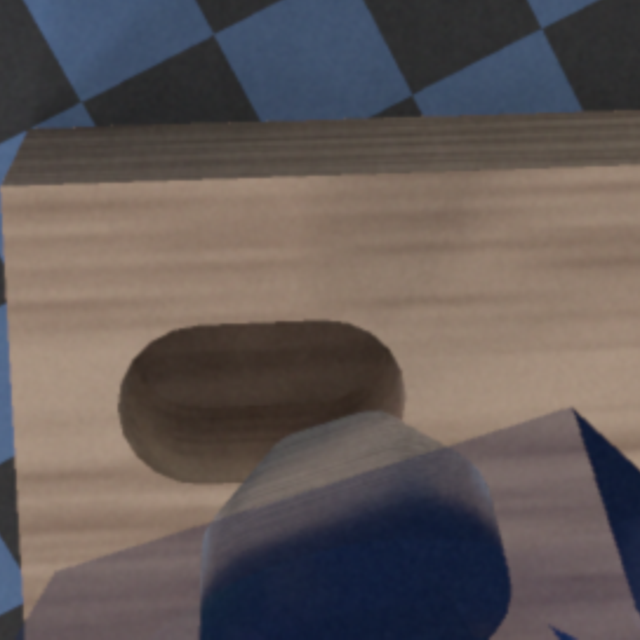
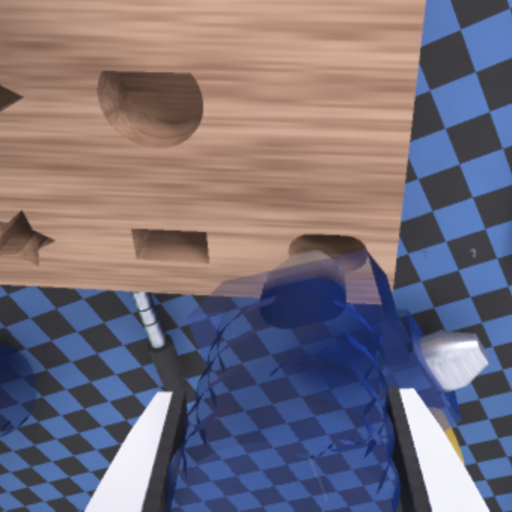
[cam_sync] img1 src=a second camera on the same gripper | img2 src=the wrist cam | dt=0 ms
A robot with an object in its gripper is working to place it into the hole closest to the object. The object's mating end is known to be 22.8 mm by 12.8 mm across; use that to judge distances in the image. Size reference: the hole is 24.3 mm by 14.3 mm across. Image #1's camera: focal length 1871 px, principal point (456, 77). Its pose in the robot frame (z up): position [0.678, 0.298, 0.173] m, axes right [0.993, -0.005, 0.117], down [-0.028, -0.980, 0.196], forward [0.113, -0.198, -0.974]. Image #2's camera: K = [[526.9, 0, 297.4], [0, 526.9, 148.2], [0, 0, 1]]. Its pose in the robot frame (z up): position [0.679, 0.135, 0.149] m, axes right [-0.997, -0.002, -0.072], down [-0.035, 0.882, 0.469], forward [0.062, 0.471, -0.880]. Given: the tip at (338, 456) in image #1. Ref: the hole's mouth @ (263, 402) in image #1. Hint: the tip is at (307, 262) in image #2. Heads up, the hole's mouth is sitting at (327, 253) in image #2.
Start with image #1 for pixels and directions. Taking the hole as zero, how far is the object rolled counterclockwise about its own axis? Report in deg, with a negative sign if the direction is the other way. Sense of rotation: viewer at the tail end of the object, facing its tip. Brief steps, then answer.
Across its tip, its midline runs from (268, 478) to (408, 434)
Matched to the hole, that would run from (264, 460) to (411, 452)
So it's rolled about 17° counterclockwise
Final answer: +17

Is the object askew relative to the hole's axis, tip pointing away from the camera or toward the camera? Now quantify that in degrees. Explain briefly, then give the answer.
Tip at (338, 456)
20 mm back along its center line: (356, 610)
If it were straight, that would be at (353, 566)
The difference has a component of 46.0 px away from the camera
At about 12.86 px/mm, that's 46.0 / 12.86 = 3.6 mm
Its tail end leans asin(3.6 / 20) = 10° that way, so its tip points toward the camera
Final answer: Toward, 10 degrees

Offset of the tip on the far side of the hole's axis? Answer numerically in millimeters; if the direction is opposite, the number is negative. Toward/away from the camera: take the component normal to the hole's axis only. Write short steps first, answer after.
Image #1: tip at (338, 456), hole at (263, 402)
Image #2: tip at (307, 262), hole at (327, 253)
Let g be the gap along the axis, d the offset away from image #1's camera, and s the offset to the right in image #1
s ≈ 5.8 mm
In image #1 it looks 4.7 mm out along the axis: 0.36 g + 0.93 d - 0.05 s = 4.7
In image #2 it looks 2.8 mm out along the axis: 0.63 g - 0.77 d + 0.05 s = 2.8
Solving: g = 7.2 mm, d = 2.6 mm
Final answer: +2.6

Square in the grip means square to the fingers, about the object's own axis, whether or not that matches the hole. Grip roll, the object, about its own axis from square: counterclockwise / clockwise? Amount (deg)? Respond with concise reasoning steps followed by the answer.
Across its tip, its midline runs from (268, 478) to (408, 434)
Square in the fingers, that would run from (265, 461) to (411, 452)
So it's rolled about 17° counterclockwise
Final answer: Counterclockwise, 17 degrees

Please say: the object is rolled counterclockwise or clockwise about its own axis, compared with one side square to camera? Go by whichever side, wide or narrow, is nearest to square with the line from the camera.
Counterclockwise
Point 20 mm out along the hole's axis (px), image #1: (267, 500)
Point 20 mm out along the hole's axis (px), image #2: (326, 301)
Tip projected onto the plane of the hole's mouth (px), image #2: (308, 246)
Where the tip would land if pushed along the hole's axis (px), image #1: (333, 423)
